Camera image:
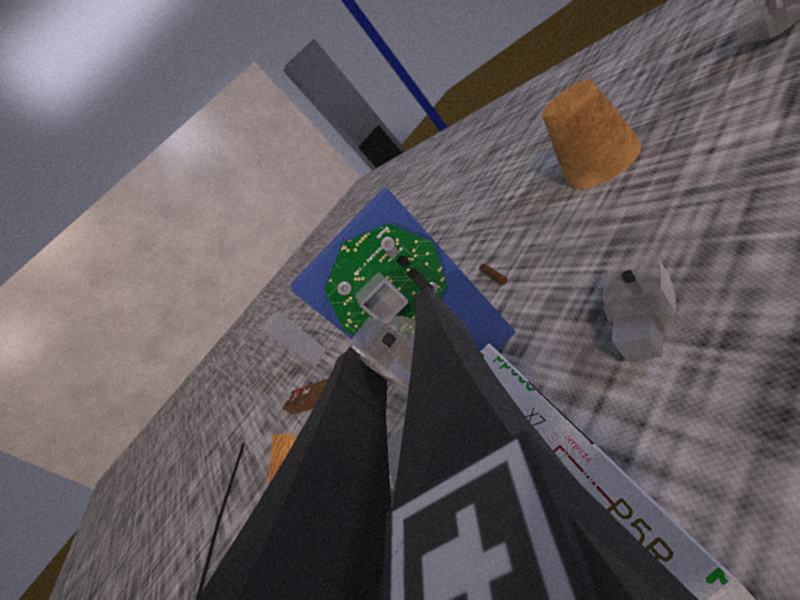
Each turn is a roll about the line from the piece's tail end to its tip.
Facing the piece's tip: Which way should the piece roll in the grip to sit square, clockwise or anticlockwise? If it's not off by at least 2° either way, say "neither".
Clockwise

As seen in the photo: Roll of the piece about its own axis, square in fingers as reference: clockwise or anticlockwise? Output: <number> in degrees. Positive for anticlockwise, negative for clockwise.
-4

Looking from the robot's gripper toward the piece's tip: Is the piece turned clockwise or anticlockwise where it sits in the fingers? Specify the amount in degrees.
4° clockwise
